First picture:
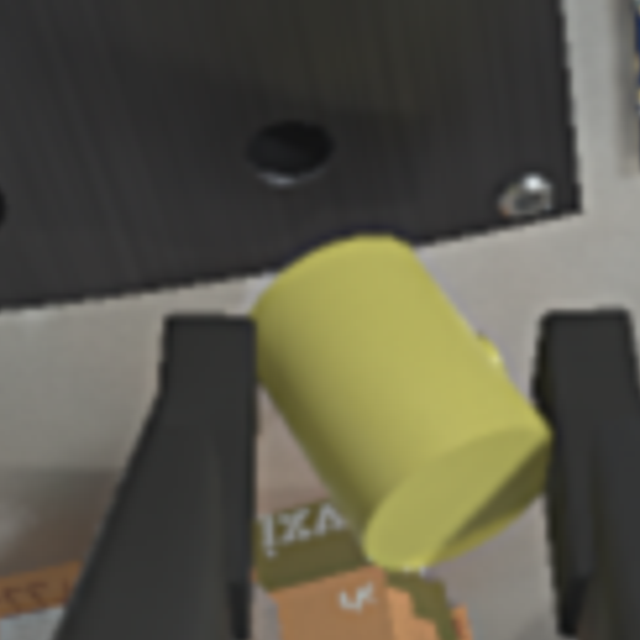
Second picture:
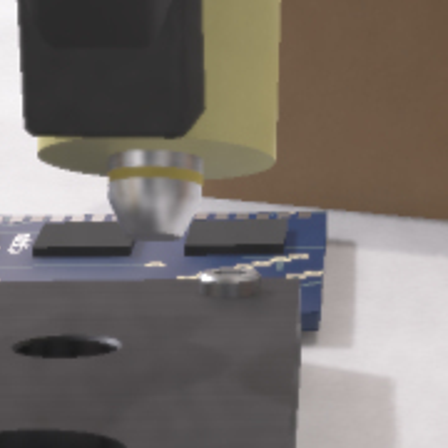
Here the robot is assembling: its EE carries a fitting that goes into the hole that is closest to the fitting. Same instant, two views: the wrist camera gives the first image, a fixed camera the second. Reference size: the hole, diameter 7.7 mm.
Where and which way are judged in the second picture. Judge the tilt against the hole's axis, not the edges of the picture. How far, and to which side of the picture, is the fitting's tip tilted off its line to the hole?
3° to the left
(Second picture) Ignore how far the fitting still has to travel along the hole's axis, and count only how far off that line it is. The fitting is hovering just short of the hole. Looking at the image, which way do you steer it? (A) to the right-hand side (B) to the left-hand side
B
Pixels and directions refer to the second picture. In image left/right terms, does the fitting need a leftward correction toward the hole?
Yes
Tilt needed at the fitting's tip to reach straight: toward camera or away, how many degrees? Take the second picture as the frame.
Away, 19°
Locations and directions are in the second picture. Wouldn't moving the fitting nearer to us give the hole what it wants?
No
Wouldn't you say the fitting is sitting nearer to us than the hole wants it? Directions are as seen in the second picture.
Yes
